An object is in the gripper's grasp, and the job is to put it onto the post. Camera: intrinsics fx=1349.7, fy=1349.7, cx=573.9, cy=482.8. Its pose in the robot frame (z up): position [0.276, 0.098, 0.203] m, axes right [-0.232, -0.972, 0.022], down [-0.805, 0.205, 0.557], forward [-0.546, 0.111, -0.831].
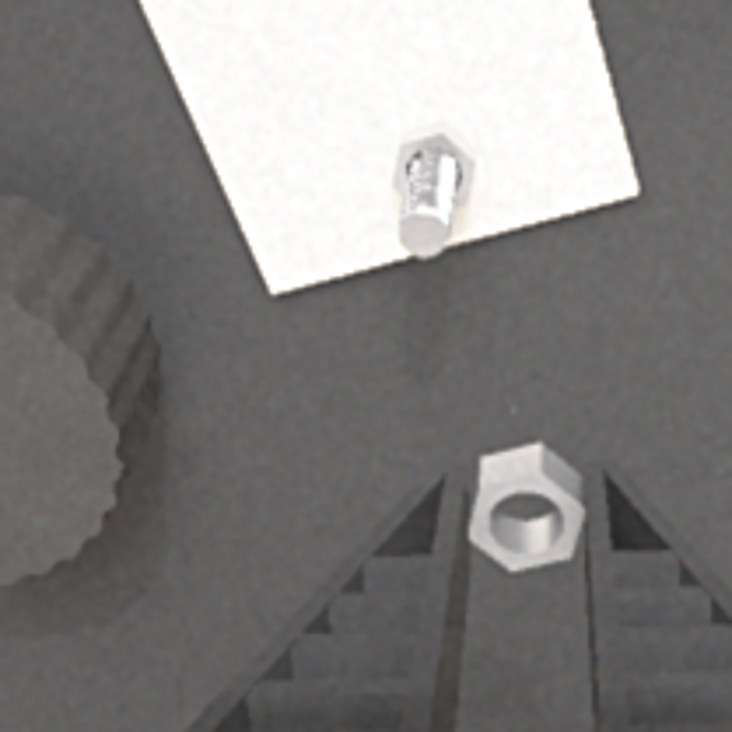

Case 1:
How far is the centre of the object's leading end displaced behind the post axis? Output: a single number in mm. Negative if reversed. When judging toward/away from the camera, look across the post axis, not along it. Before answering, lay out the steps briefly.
Leading end at (526, 490), post at (423, 234)
Gap along the axis ≈ 37.3 mm
Pushed straight on, it lands at (529, 308)
Its miss has a component of 63.6 px away from the viewer
Scale that way ≈ 8.11 px/mm
Offset = 63.6 / 8.11 = 7.8 mm
Answer: +7.8

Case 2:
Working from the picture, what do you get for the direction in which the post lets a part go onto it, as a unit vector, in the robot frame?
[0.00, 0.00, -1.00]

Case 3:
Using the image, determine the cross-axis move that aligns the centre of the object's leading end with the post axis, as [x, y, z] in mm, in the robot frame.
[11.7, 9.1, 0.0]

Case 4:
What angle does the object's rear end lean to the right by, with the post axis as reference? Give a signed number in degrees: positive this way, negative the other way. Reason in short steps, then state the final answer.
Leading end at (526, 490)
10 mm back along its center line: (525, 556)
If it were straight, that would be at (525, 556)
The difference has a component of 0.0 px to the right
At about 11.63 px/mm, that's 0.0 / 11.63 = 0.0 mm
Its rear end leans asin(0.0 / 10) = 0° that way
Answer: 0

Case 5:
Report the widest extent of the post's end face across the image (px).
53

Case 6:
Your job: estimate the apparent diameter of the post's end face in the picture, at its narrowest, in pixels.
48

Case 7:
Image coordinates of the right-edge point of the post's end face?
(449, 236)

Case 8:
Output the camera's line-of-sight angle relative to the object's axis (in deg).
34

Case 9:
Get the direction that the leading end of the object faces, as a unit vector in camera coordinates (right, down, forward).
[-0.02, -0.56, 0.83]

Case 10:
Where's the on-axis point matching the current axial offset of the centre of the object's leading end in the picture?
(393, 405)
